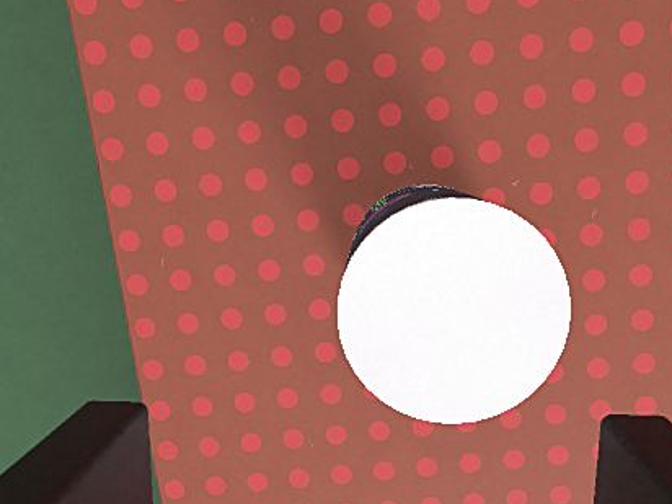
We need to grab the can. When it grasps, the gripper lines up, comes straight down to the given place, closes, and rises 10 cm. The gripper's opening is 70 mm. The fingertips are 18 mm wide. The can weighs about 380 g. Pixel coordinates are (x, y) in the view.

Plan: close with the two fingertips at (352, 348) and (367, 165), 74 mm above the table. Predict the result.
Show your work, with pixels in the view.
Way in: a finger hits the can at (375, 386).
Answer: A finger hits the can on the way in.
